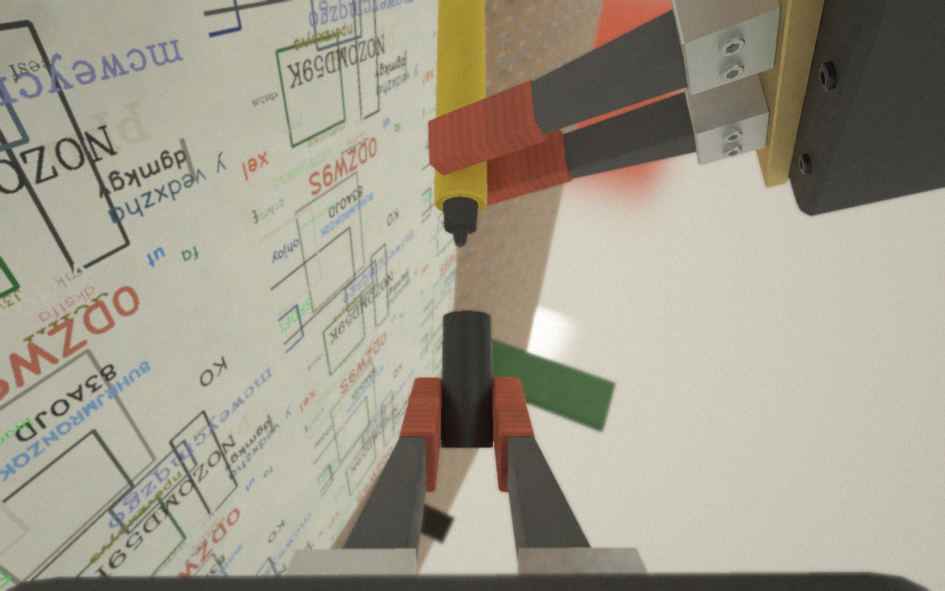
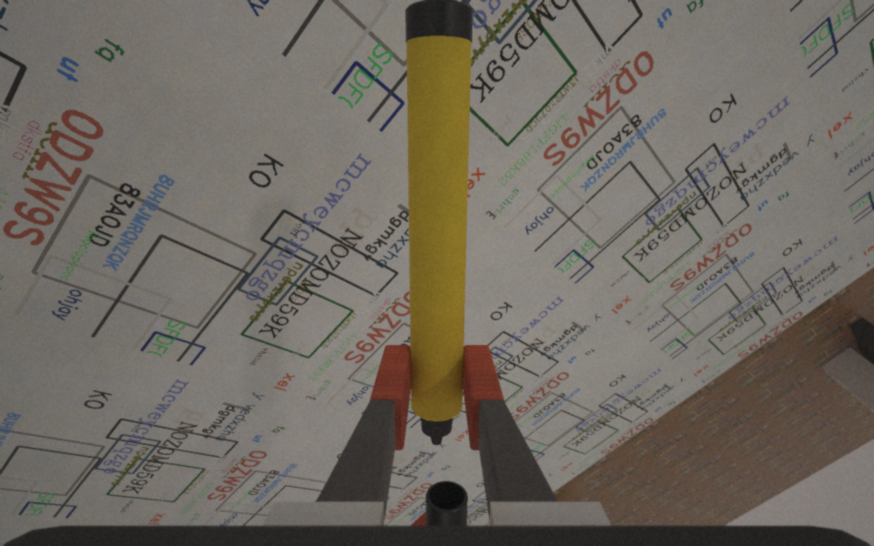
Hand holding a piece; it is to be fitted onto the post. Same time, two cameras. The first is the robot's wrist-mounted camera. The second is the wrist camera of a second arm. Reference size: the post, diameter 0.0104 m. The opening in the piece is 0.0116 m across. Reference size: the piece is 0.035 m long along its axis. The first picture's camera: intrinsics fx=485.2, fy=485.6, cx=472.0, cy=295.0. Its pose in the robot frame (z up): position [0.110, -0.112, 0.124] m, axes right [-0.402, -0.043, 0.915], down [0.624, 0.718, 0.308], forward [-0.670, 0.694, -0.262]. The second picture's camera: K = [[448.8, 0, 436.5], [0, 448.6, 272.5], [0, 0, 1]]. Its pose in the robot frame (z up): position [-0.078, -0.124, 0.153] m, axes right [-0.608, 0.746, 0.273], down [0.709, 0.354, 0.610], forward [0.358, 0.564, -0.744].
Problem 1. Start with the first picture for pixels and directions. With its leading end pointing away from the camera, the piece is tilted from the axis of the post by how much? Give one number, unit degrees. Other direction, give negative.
0
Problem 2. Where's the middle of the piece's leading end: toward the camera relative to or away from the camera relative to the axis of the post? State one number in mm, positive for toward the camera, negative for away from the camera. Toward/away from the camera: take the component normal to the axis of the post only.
-2.9
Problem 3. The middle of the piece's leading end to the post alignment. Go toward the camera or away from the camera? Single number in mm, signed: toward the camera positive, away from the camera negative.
2.9
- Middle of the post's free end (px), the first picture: (460, 245)
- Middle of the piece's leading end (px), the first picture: (467, 316)
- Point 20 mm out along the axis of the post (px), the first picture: (460, 313)
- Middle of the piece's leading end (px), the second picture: (446, 495)
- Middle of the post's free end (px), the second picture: (436, 442)
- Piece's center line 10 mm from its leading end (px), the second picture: (446, 520)
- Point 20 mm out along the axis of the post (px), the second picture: (436, 494)
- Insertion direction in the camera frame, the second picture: [0.01, -0.96, -0.28]
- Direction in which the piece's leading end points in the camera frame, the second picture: [0.01, -0.96, -0.28]
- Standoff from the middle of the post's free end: 20.2 mm
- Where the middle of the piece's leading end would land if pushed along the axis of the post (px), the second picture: (447, 442)
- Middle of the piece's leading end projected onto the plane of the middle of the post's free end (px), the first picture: (467, 248)
